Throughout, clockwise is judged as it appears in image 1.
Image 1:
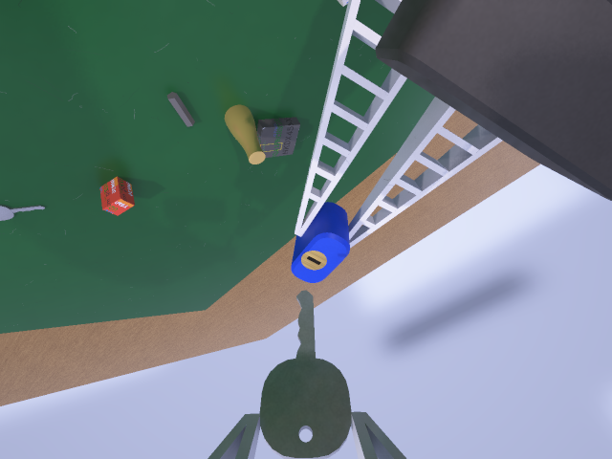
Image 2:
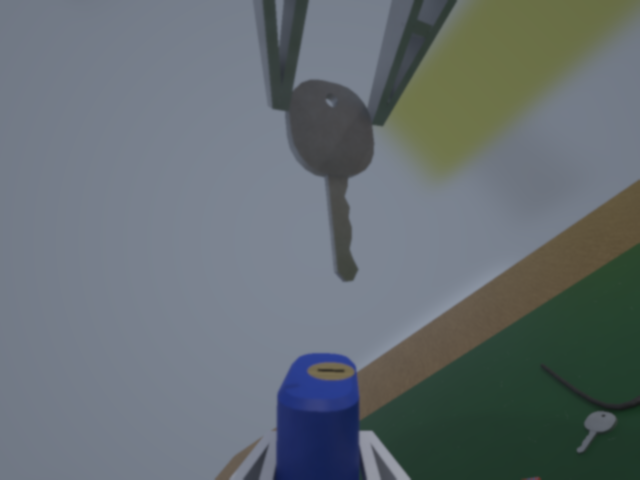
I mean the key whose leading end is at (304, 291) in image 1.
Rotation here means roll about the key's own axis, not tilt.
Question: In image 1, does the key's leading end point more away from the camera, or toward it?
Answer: away

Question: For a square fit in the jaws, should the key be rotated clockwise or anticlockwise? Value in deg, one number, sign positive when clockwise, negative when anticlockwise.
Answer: 0.5
